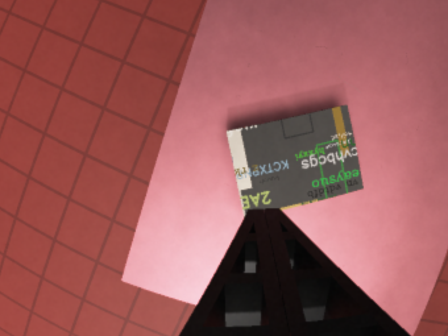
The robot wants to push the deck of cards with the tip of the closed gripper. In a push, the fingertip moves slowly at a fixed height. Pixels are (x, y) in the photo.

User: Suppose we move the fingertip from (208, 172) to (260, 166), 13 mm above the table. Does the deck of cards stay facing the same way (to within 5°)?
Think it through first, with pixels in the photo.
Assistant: In the photo, it goes mostly right.
The center of mass is at (295, 160).
The push's line passes through the center of mass.
Pushing right, through the center of mass, slides it with almost no turn.
Answer: Yes.
